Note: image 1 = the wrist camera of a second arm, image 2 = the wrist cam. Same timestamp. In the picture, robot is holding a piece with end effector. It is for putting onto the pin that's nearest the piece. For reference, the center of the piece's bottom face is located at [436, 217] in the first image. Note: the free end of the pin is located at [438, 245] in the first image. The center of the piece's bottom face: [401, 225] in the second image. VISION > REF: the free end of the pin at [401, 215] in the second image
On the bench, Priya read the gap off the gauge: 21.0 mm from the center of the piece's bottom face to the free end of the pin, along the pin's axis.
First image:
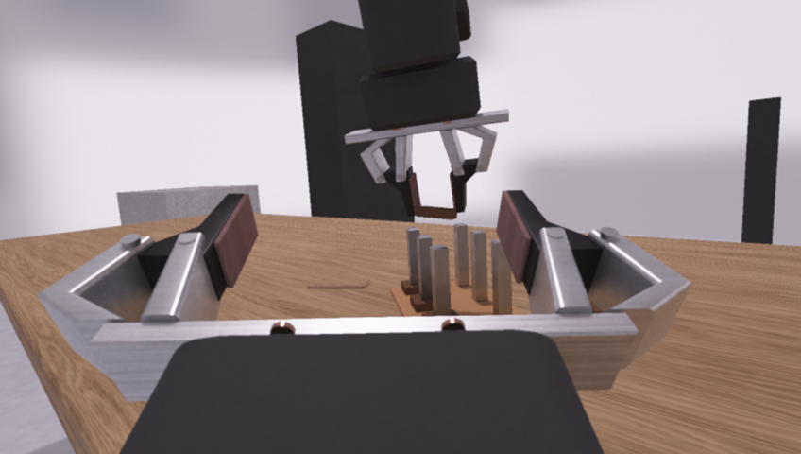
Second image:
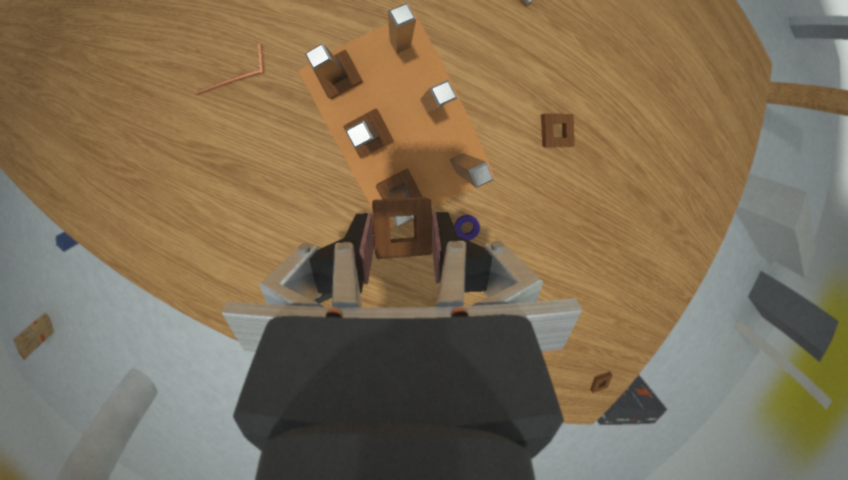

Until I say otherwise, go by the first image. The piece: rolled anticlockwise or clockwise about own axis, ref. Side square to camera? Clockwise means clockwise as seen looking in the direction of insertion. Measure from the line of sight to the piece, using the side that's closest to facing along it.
clockwise
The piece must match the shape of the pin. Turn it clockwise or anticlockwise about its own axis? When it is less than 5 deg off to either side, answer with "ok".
anticlockwise
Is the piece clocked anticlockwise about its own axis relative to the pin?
no
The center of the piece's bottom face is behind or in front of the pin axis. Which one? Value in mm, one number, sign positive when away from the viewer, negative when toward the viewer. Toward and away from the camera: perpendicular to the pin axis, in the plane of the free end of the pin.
0.8
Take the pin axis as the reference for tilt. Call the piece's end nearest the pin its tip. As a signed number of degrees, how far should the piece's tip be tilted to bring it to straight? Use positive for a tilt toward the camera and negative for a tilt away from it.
-3.8°
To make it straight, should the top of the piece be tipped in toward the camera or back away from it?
It should be tipped 3.8 degrees in toward the camera.
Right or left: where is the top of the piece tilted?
right
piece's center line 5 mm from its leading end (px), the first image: [437, 210]
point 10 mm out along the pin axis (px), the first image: [438, 232]
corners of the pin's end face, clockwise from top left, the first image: [431, 245], [442, 244], [446, 246], [434, 247]
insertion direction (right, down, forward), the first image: [0.06, 0.99, 0.13]
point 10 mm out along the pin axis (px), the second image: [402, 220]
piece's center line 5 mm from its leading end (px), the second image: [402, 228]
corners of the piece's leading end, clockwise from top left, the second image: [371, 199], [427, 196], [428, 250], [375, 254]
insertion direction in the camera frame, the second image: [-0.08, -0.33, 0.94]
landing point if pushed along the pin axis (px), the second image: [400, 213]
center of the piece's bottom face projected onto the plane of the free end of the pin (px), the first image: [438, 245]
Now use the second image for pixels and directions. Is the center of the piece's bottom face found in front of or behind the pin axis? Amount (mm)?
in front, 0.7 mm
